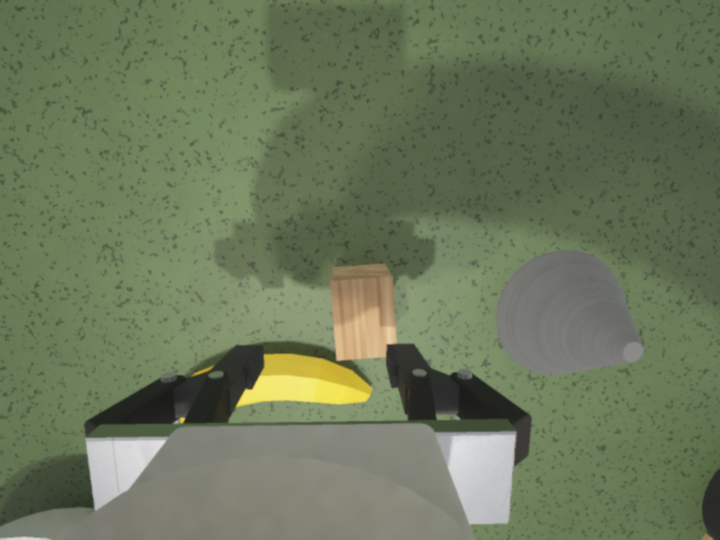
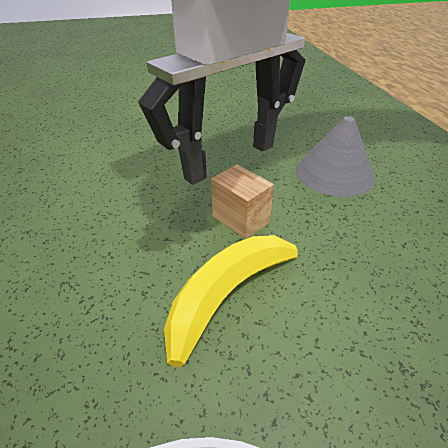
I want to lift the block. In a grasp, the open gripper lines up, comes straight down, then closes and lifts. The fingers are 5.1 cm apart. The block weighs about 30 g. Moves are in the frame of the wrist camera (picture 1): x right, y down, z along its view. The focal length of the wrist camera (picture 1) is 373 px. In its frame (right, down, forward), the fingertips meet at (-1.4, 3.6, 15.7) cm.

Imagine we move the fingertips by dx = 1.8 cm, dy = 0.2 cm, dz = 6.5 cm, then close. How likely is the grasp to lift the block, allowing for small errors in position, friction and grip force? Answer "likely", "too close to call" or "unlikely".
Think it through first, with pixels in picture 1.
Open fingertips: (322, 333) and (408, 332)
Their height above the table: 0.7 cm
Way in: clear.
The fingers overlap it by 3.4 cm from their tips.
Width at the pads: 3.0 cm
Once gripped, the pads press on it head-on.
Weight: about 30 g
Center of mass: (362, 308), 1.9 cm horizontally from the middle of where it's gripped
The pads can hold that.
Answer: likely

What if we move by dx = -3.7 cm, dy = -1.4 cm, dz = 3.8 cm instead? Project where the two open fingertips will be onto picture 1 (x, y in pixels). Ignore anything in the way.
(211, 311) and (310, 310)
